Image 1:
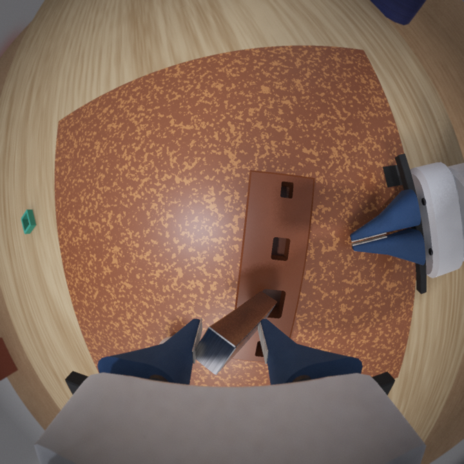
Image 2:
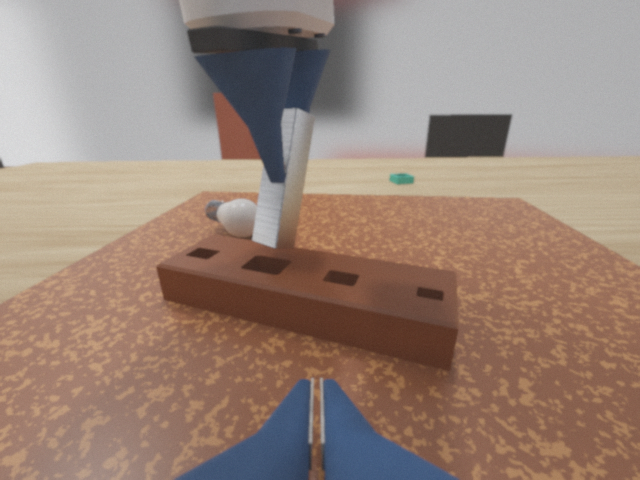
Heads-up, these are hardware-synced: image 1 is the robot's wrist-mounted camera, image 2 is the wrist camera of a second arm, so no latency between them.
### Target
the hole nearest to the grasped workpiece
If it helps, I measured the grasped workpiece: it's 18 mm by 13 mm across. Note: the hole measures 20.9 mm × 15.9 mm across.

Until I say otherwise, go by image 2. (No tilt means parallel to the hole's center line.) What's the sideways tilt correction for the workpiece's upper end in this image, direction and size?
Left, 13°
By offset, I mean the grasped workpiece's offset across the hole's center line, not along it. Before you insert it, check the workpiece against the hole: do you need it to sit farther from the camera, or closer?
Closer
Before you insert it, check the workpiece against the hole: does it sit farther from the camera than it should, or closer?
Farther
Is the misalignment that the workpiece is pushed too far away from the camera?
Yes
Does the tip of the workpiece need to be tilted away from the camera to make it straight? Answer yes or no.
yes
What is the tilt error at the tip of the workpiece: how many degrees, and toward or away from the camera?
14° toward the camera
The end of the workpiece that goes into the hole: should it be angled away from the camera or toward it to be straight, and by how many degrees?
Away from the camera, 14°
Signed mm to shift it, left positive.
3.9 mm
